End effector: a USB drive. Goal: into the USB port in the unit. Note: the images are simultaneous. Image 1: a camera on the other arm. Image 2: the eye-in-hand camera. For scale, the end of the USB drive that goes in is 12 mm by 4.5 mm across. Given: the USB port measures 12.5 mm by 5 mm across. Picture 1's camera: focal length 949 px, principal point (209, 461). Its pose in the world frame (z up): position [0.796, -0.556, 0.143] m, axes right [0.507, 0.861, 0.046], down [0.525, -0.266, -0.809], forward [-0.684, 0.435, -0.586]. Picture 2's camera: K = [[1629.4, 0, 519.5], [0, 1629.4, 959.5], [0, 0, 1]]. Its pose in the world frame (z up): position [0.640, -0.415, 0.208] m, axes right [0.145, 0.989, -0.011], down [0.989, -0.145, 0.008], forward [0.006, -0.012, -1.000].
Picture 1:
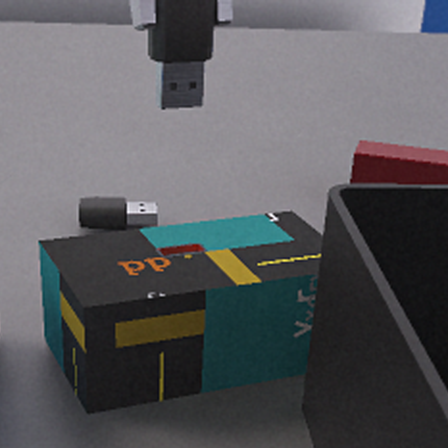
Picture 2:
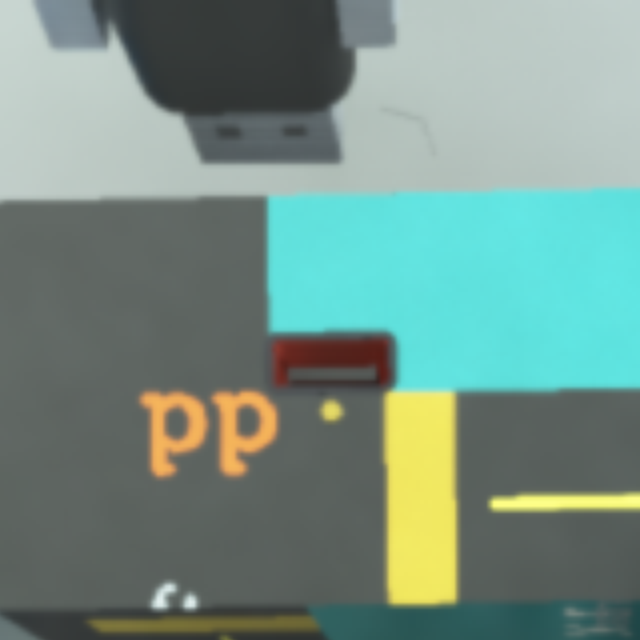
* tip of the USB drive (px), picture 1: (179, 105)
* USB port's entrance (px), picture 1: (181, 249)
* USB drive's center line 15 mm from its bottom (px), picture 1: (180, 45)
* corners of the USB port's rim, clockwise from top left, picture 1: (158, 249), (198, 244), (204, 250), (164, 256)
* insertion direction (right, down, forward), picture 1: [-0.05, 0.81, 0.59]
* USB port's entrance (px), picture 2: (331, 362)
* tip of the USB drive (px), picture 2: (272, 138)
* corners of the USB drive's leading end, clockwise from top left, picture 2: (201, 112), (344, 110), (344, 164), (201, 165)
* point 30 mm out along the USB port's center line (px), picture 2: (288, 242)
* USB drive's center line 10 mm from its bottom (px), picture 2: (251, 74)
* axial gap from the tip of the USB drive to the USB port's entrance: 39 mm
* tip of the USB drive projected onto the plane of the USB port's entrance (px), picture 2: (331, 317)
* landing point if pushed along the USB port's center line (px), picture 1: (175, 243)
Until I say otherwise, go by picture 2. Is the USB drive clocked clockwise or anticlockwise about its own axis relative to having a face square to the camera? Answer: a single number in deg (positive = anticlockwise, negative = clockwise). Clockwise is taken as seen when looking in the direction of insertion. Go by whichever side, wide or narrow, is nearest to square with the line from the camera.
-18
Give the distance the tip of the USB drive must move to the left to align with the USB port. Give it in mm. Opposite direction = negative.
+2
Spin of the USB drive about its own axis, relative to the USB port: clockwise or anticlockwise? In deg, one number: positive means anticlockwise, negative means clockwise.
-1
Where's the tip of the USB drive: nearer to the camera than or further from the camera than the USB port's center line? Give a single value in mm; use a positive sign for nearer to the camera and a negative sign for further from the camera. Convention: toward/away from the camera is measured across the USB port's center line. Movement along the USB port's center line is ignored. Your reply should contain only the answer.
-5
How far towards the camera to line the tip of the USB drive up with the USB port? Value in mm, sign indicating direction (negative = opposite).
+5
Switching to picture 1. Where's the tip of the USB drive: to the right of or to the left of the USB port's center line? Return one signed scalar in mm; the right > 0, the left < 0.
-2
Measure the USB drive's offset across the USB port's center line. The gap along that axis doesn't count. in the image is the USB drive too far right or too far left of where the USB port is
too far left
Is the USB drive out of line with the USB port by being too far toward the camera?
No
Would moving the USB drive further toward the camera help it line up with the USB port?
Yes
